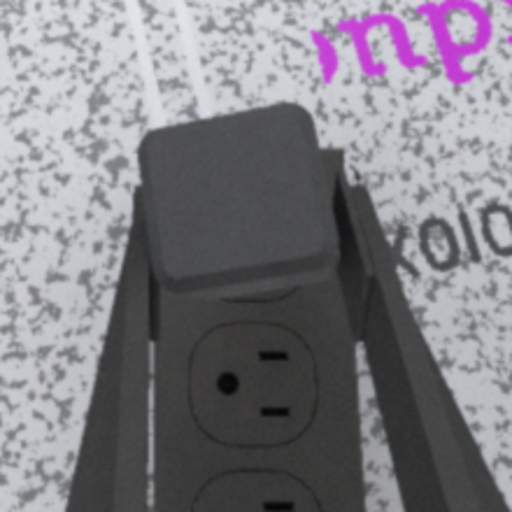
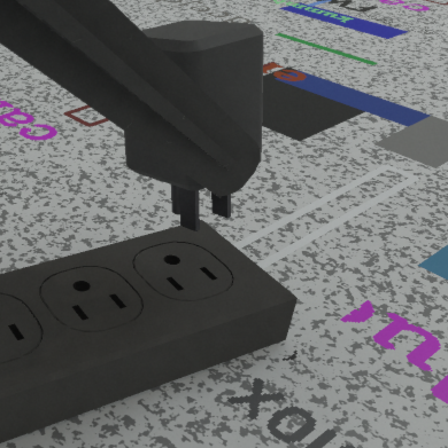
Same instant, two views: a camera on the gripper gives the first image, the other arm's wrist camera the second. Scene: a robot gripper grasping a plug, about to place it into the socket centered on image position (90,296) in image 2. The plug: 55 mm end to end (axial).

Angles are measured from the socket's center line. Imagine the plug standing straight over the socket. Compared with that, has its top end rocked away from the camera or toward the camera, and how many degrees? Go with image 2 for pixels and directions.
Away from the camera, 8.0 degrees.
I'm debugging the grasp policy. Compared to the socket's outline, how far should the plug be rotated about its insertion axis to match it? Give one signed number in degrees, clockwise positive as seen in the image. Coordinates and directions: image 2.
8.5°
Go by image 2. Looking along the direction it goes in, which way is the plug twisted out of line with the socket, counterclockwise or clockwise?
It's twisted 8.5° counterclockwise out of line.
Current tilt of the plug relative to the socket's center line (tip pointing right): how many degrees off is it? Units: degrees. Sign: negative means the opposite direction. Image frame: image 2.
8.8
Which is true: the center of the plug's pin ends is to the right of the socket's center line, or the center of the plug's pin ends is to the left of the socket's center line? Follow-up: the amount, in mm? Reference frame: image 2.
Right, 27.7 mm
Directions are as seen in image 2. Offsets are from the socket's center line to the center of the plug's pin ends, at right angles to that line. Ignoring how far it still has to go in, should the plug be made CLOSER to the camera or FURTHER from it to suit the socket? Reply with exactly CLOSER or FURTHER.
CLOSER
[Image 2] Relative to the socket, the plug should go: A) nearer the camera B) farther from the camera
A
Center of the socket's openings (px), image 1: x=252, y=383
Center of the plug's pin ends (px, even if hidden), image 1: x=262, y=230
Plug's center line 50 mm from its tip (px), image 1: x=235, y=198
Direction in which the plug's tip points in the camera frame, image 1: [0.20, 0.24, 0.95]
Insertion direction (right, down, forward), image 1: [0.00, 0.28, 0.96]
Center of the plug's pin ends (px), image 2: x=193, y=217
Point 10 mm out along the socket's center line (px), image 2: x=92, y=270
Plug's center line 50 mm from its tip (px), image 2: x=189, y=47
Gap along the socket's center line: 20.3 mm
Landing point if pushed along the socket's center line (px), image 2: x=184, y=271
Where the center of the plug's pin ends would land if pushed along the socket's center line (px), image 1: x=253, y=243
